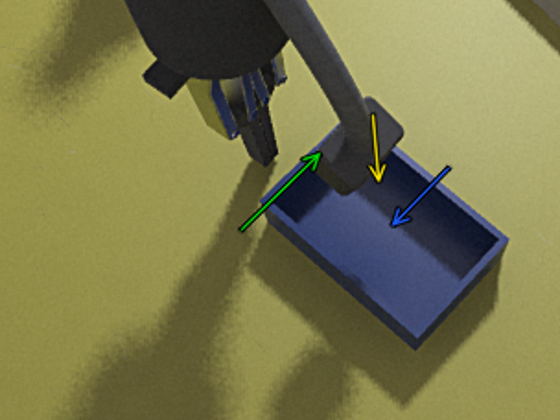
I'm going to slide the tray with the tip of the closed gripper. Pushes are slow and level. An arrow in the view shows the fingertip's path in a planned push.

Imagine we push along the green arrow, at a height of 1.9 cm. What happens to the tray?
It slides, and turns clockwise by about 30° (seen from above).
